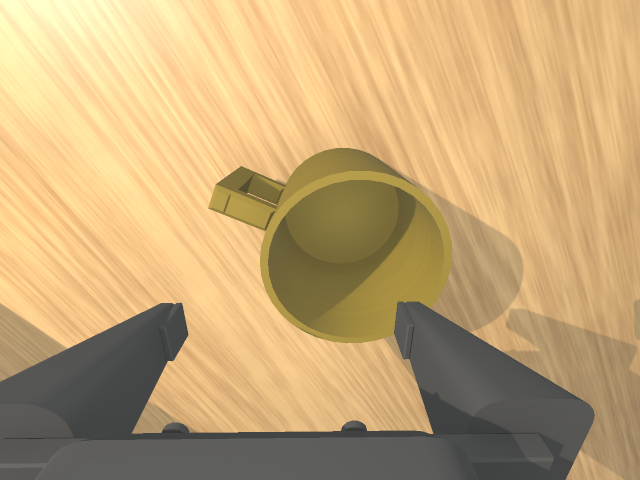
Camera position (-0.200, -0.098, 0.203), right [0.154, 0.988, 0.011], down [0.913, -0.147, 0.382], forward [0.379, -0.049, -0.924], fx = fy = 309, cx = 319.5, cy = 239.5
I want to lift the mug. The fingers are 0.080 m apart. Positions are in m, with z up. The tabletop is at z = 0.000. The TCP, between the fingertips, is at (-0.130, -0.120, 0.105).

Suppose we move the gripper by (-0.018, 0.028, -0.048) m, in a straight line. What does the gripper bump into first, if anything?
The mug
